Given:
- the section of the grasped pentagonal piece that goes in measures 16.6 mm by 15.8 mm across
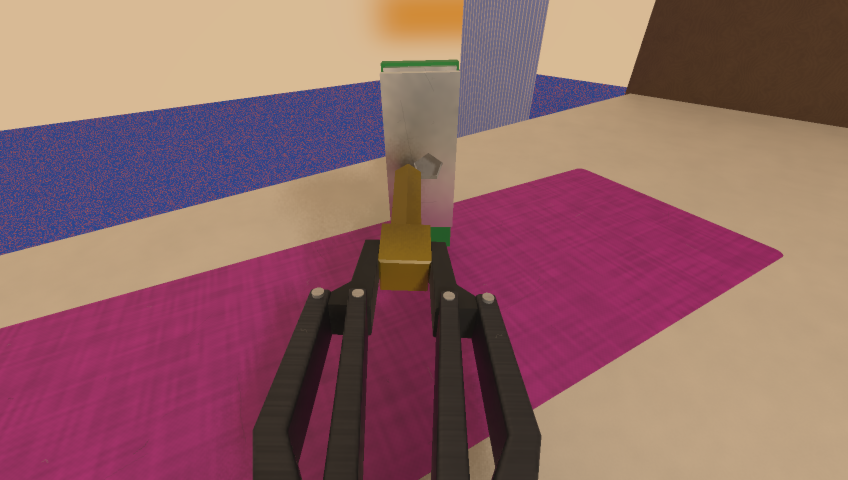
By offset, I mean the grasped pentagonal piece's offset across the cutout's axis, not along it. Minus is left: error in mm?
-13.5 mm

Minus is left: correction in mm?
13.5 mm

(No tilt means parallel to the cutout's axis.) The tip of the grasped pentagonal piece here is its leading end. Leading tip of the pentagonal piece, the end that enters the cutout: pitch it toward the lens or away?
Away

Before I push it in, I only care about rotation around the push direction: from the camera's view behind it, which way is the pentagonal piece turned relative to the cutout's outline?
Clockwise

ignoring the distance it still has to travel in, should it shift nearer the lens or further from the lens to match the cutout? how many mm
nearer the lens, 1.9 mm

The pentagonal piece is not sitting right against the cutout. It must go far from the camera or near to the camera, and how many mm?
Near to the camera, by 1.9 mm.
